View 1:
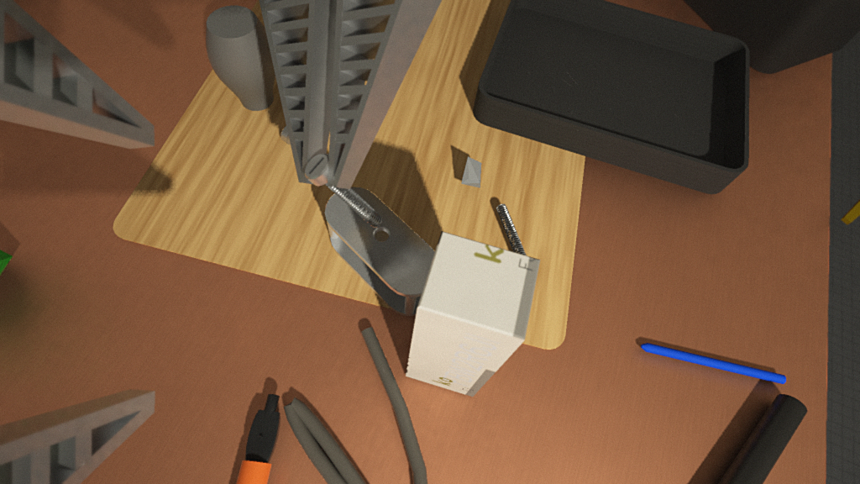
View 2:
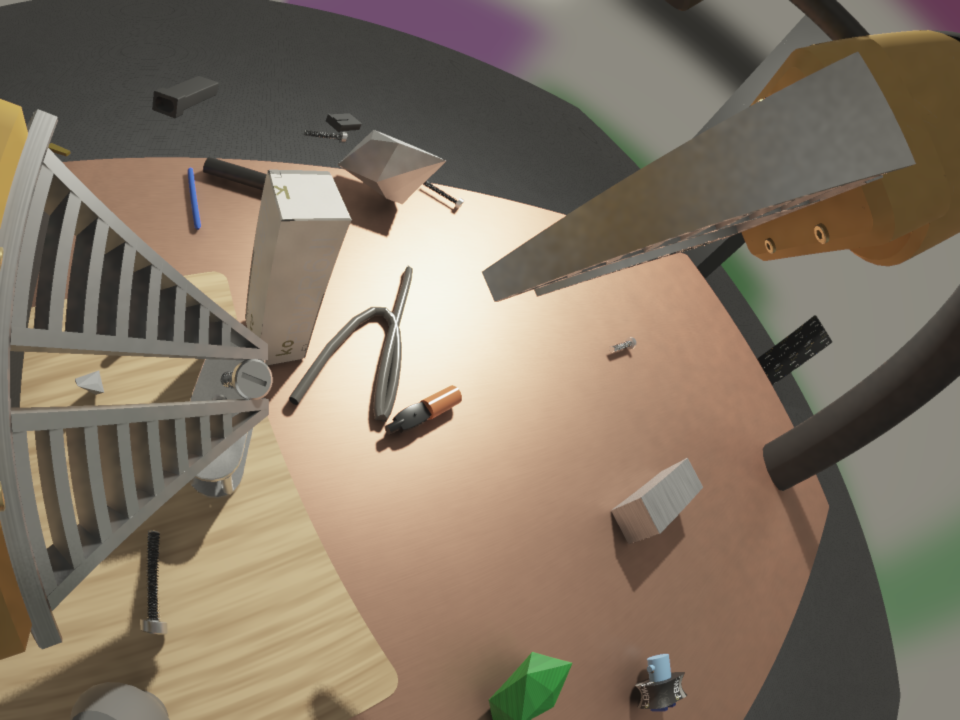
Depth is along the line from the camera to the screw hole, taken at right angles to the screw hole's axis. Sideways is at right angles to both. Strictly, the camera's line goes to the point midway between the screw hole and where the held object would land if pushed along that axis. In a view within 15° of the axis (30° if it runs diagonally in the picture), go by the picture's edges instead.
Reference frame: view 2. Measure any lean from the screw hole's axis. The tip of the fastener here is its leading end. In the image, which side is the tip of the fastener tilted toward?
Left

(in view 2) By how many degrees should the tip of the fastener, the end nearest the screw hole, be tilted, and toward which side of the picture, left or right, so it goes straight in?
10° to the right

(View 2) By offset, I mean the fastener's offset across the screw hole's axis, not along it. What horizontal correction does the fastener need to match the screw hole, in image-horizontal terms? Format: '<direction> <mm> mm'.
left 4.1 mm

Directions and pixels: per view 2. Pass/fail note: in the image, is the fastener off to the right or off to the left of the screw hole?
Off to the right

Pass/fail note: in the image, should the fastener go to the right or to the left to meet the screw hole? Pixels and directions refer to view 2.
To the left

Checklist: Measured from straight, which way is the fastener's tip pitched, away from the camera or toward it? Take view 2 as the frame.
The tip is pitched 30° away from the camera.

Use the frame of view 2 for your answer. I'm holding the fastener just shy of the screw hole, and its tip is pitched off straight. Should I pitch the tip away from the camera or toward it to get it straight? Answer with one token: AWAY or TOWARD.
TOWARD

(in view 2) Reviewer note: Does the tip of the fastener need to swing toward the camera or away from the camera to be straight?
The tip needs to swing 30° toward the camera.
